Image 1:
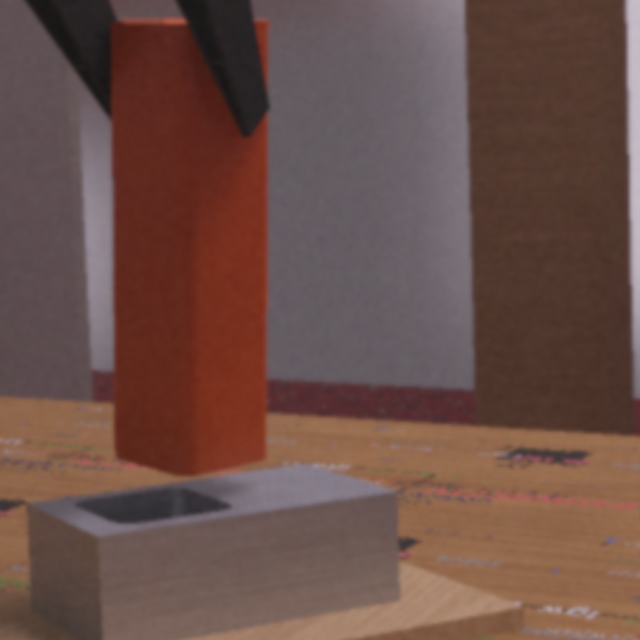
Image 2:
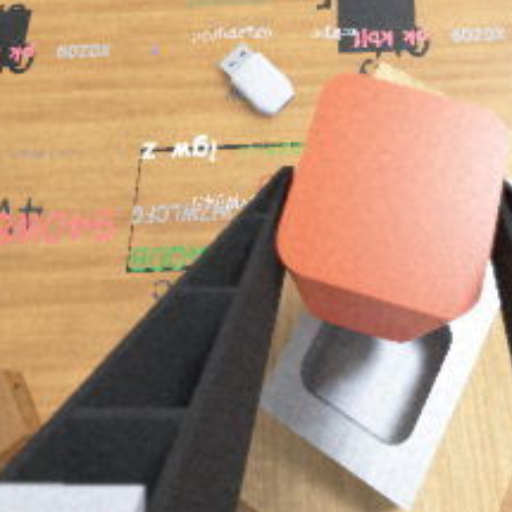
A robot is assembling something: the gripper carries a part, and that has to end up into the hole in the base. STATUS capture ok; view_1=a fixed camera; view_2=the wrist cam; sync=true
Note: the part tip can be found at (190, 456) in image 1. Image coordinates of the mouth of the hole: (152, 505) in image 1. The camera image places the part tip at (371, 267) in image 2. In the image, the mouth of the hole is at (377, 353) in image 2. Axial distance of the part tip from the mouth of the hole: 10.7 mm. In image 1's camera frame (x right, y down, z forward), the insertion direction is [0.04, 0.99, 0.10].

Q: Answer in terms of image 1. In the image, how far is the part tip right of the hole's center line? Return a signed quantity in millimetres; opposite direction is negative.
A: +12.6
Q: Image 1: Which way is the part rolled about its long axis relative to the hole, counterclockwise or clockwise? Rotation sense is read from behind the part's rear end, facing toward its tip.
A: Counterclockwise
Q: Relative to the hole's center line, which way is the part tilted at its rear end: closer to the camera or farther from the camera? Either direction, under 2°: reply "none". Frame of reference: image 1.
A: Closer
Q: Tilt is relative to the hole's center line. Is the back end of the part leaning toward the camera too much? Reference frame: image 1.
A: Yes
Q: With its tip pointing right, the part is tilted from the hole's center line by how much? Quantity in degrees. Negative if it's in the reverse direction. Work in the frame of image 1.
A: -2
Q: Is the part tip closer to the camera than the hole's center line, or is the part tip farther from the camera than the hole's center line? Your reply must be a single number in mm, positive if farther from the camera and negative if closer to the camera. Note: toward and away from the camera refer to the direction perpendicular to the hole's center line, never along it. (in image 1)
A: +20.6
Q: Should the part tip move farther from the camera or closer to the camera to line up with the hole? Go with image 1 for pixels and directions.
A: Closer
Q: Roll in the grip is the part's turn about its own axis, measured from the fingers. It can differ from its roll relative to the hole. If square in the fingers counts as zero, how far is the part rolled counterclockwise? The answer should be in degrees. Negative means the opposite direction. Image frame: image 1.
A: -15
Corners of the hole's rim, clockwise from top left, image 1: (66, 502), (181, 486), (240, 508), (120, 526)
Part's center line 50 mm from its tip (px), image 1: (190, 302)
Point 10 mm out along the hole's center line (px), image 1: (150, 473)
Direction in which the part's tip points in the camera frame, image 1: [0.00, 0.99, 0.16]
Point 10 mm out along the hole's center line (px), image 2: (376, 351)
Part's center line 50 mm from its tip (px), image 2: (378, 247)
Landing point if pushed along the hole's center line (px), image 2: (372, 272)
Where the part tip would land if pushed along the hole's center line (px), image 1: (191, 489)
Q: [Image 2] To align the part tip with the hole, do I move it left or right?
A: Right
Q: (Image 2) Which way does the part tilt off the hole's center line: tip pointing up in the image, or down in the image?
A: Up
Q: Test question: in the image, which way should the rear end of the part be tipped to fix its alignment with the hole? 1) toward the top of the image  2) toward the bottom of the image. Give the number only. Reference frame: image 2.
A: 1
